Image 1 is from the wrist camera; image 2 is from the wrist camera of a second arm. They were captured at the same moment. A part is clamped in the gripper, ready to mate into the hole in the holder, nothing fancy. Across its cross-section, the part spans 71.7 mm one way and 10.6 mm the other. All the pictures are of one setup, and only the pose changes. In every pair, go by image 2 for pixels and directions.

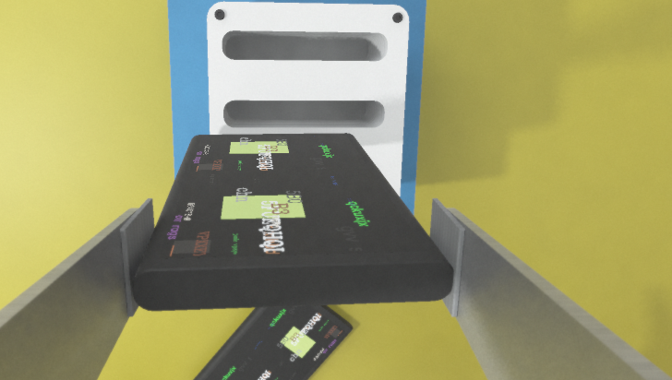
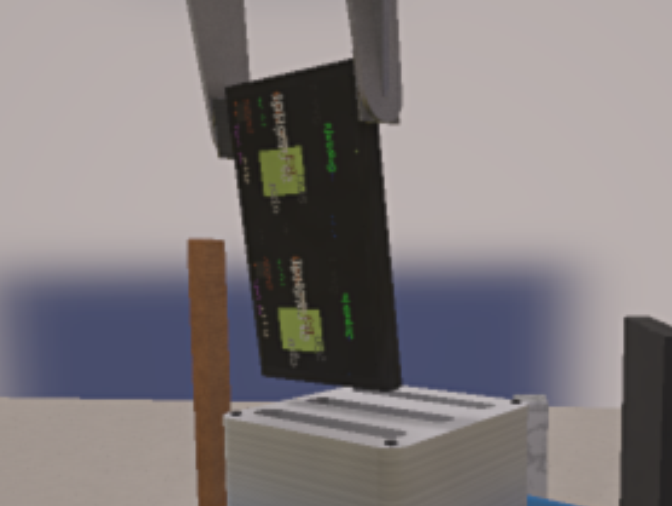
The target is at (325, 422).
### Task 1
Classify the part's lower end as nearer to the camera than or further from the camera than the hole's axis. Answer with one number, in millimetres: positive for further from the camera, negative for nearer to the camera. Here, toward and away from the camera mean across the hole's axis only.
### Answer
23
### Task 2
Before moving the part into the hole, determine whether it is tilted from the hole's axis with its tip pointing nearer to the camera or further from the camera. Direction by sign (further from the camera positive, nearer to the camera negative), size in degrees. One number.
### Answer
5
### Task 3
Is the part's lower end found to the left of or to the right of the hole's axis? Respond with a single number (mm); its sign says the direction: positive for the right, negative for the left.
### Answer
1
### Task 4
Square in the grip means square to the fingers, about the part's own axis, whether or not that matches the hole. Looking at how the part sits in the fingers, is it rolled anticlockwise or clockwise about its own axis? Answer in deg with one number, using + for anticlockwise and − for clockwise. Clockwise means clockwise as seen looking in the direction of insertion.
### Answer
0

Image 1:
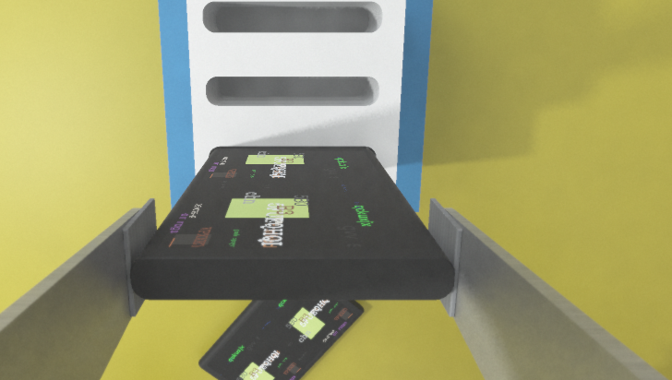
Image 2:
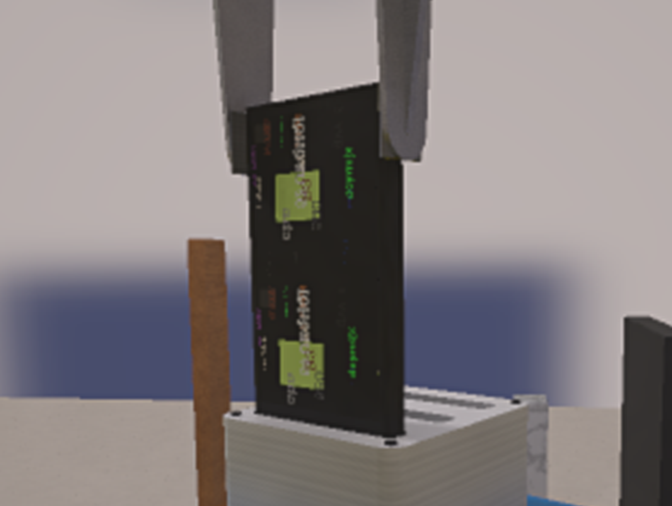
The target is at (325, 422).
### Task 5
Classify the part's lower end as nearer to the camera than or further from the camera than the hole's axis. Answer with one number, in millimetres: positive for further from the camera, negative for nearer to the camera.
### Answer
0
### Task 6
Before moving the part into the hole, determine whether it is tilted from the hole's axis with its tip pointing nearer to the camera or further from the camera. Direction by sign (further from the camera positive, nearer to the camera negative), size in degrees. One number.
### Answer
0
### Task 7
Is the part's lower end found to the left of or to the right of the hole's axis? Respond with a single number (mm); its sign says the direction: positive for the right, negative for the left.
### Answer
0
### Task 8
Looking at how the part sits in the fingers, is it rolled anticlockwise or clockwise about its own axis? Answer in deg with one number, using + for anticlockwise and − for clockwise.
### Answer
0

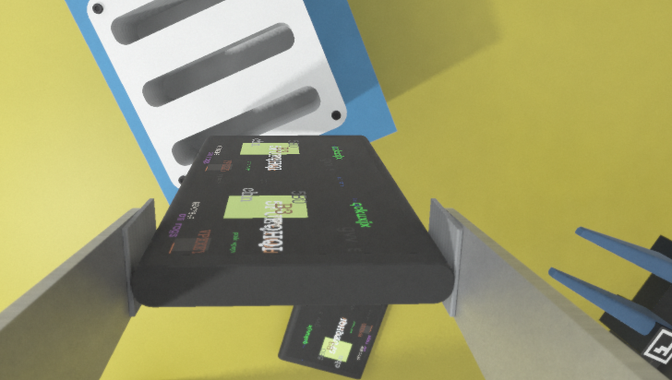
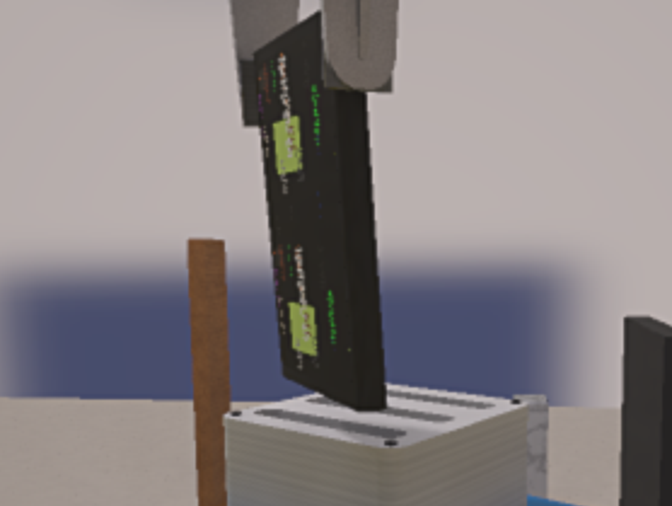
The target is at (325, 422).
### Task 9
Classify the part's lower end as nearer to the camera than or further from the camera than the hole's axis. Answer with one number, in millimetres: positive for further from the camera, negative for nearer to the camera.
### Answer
-20
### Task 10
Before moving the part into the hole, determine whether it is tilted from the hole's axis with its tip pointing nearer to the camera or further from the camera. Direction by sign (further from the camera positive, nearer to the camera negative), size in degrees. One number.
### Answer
3
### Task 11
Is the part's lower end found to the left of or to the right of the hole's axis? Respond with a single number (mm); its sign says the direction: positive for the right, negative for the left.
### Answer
2
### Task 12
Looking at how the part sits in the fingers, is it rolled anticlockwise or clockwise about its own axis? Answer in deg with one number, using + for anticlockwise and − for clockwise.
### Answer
0

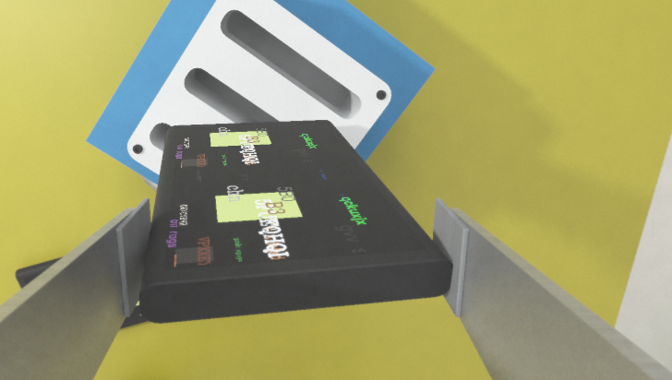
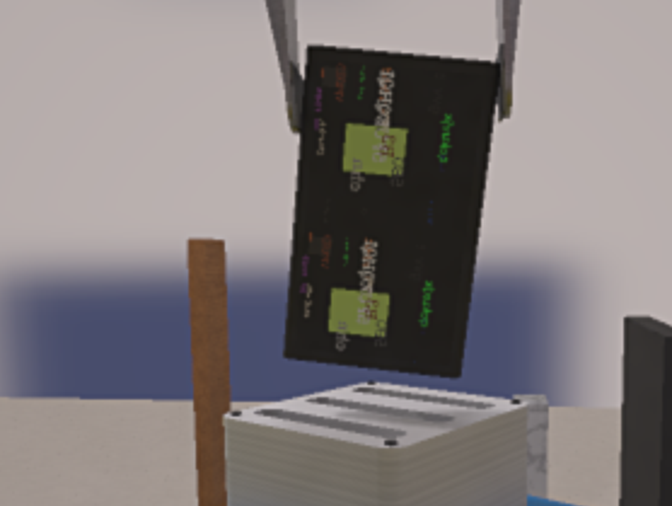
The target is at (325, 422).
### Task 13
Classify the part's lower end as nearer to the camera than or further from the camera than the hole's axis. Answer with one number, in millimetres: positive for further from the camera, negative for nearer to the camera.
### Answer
20
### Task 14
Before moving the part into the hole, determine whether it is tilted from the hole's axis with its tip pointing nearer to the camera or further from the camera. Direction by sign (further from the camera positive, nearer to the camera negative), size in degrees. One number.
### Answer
6
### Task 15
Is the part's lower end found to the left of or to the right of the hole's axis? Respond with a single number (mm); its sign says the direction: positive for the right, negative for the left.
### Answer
18
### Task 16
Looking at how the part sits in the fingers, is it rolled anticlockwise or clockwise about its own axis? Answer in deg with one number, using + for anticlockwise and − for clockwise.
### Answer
-1

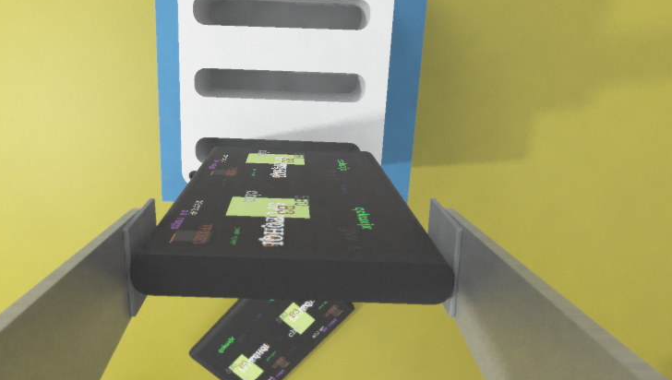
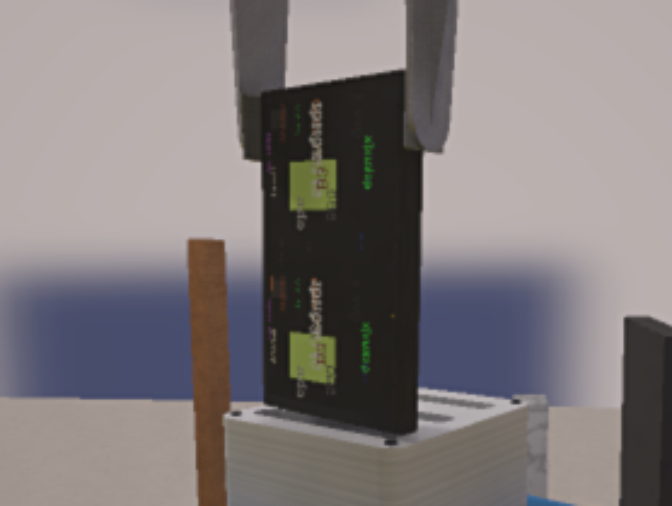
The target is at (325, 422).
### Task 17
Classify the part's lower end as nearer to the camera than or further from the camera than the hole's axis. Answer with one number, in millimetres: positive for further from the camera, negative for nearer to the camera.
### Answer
-6
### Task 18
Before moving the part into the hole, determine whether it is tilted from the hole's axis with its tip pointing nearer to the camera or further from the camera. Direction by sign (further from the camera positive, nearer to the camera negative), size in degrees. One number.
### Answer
1
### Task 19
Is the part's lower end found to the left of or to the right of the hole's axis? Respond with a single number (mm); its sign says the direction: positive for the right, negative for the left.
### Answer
4
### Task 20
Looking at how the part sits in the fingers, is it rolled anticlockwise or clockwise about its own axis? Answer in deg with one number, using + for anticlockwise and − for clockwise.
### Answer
-2

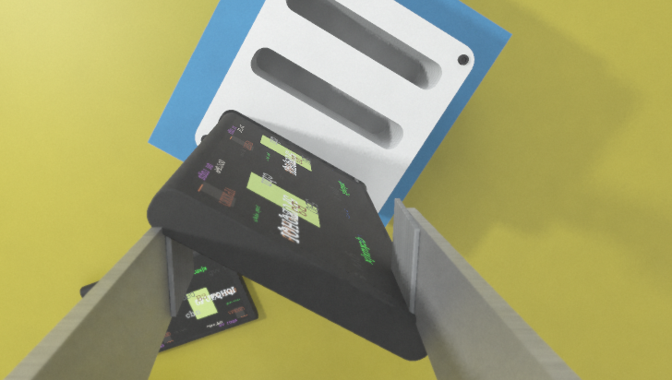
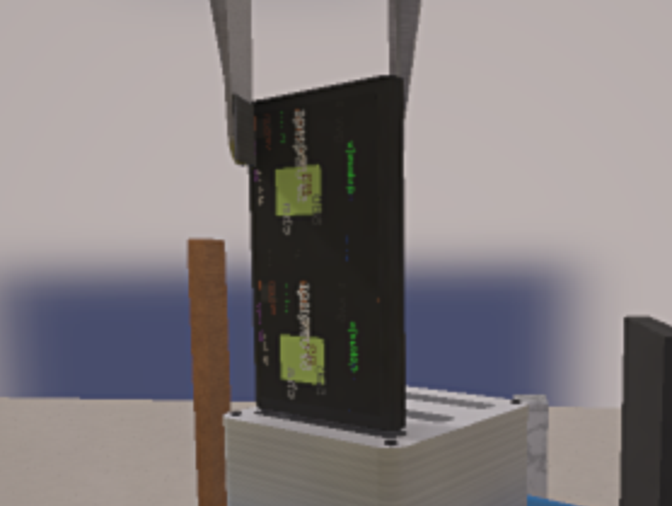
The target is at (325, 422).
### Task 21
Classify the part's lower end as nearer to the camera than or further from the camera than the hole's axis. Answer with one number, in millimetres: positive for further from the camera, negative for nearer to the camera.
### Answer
0
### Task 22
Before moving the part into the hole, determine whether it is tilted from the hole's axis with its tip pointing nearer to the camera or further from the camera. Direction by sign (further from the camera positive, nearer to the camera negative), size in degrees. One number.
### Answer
0
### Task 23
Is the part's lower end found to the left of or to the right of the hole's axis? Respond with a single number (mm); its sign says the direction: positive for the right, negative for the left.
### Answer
0
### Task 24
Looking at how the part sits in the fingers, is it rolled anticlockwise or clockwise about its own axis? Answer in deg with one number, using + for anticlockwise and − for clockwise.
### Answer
-30
